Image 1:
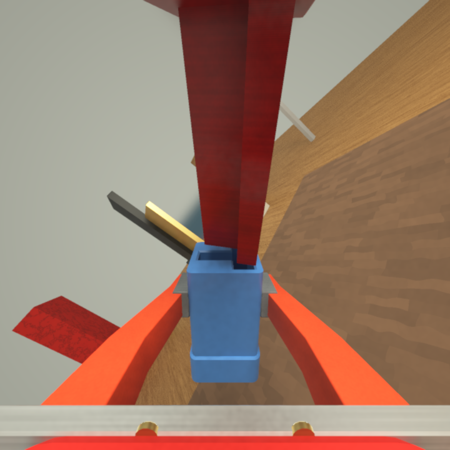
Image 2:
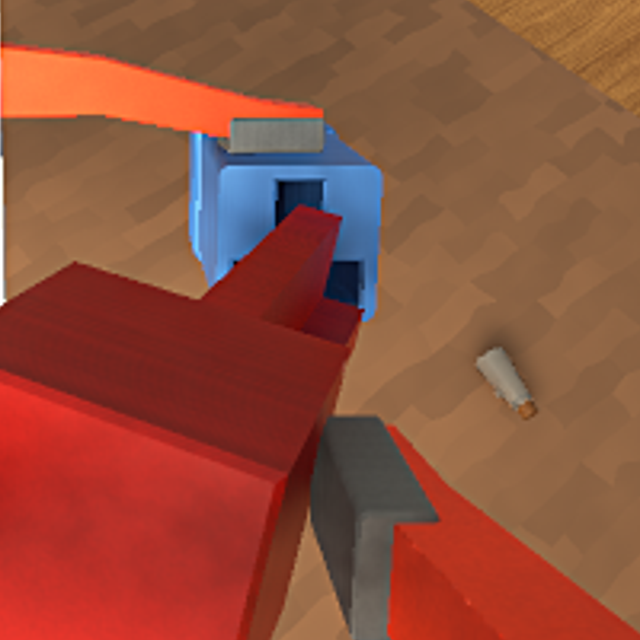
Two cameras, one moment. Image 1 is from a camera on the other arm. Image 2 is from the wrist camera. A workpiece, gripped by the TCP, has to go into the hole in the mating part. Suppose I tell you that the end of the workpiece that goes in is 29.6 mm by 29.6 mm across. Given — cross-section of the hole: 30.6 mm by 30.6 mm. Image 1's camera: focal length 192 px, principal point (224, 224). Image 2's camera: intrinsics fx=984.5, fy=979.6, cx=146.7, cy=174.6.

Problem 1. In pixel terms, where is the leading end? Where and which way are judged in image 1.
(231, 241)

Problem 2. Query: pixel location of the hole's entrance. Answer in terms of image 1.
(225, 254)

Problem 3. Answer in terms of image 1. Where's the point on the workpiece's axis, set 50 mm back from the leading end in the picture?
(233, 154)

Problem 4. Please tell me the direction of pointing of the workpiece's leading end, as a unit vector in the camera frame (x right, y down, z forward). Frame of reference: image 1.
[0.01, 0.76, 0.65]

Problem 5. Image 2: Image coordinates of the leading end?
(306, 270)

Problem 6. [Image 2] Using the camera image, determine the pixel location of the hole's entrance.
(298, 245)

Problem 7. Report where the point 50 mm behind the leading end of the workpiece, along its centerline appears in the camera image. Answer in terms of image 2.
(250, 341)

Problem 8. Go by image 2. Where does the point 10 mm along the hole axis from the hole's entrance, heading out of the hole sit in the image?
(305, 256)

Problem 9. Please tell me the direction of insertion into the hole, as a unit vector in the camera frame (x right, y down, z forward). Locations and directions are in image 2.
[-0.02, -0.20, 0.98]

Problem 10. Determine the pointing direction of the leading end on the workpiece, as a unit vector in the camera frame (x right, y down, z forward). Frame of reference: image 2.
[0.35, -0.17, 0.92]

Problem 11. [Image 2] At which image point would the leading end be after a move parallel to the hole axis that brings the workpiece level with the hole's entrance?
(300, 260)

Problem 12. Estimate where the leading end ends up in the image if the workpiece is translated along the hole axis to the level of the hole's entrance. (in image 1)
(231, 254)

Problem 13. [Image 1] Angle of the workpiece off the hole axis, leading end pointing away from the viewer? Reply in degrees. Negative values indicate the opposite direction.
22

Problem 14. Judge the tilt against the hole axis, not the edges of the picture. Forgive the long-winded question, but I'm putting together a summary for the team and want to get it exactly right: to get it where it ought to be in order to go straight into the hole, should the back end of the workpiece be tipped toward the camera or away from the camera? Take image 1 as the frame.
Away

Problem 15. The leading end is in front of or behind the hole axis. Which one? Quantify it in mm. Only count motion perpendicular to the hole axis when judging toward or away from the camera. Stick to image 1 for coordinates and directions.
behind, 1 mm

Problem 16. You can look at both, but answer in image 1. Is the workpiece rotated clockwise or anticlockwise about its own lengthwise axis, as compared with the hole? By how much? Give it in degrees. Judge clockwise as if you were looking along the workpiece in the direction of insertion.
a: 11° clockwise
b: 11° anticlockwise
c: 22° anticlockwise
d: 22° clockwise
a

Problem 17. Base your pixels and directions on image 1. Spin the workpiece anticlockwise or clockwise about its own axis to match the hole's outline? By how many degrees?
anticlockwise, 11°

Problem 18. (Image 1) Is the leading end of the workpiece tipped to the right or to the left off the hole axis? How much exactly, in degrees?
0°

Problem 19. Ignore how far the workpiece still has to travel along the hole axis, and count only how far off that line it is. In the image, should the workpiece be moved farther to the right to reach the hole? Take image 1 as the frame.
No
